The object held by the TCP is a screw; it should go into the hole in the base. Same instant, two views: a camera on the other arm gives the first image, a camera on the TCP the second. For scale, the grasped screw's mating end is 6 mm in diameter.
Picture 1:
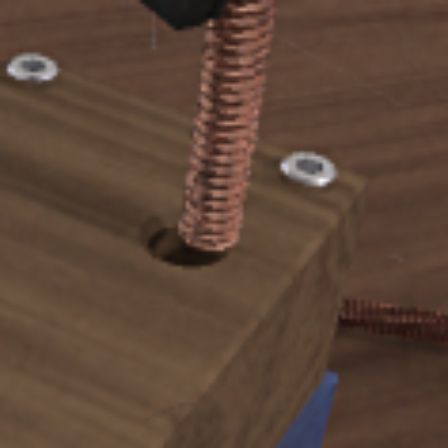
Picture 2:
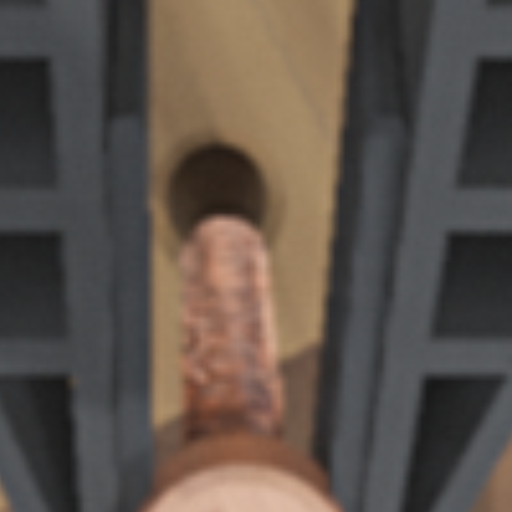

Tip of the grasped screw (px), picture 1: (208, 234)
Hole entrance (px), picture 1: (185, 238)
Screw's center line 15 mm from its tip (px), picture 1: (228, 103)
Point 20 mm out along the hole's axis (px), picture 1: (209, 63)
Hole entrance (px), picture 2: (217, 205)
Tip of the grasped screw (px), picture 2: (223, 263)
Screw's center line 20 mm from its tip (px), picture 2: (229, 388)
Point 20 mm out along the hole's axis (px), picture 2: (224, 321)
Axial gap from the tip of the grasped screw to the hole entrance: 2.2 mm
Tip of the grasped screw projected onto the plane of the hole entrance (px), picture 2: (222, 251)
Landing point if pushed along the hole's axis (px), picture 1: (205, 252)
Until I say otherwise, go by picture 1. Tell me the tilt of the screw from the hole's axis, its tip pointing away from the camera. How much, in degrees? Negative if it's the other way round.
0
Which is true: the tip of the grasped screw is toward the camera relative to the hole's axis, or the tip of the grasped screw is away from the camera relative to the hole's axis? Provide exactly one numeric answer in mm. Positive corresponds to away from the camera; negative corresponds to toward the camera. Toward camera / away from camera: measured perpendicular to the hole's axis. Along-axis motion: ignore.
-1.9
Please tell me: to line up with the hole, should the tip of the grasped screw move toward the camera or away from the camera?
Away
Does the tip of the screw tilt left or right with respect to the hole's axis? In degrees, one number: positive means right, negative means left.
0
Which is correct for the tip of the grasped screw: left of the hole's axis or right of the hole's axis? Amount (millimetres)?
2.2 mm right
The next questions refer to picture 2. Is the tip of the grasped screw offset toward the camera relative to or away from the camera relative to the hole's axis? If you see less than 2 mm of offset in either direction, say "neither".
Away
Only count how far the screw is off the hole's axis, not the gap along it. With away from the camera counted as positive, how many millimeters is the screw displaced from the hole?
2.9 mm
